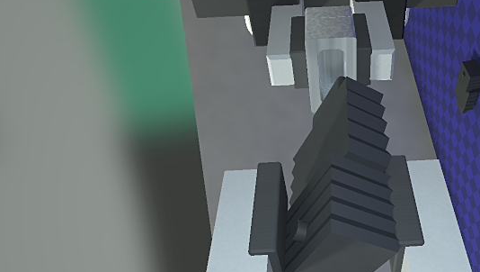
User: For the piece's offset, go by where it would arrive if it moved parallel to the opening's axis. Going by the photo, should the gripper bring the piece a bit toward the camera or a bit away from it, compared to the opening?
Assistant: A bit away from the camera, 5.3 mm.
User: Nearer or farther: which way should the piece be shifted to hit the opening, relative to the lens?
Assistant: Farther
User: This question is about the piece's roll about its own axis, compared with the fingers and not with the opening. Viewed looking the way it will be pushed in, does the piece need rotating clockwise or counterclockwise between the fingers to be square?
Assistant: counterclockwise
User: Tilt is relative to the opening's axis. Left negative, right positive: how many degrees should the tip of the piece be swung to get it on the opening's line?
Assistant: -2°
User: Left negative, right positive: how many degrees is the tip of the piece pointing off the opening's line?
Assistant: 2°
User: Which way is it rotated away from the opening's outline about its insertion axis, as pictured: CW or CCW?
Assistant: CW
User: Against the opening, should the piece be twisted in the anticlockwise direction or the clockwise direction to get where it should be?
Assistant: anticlockwise
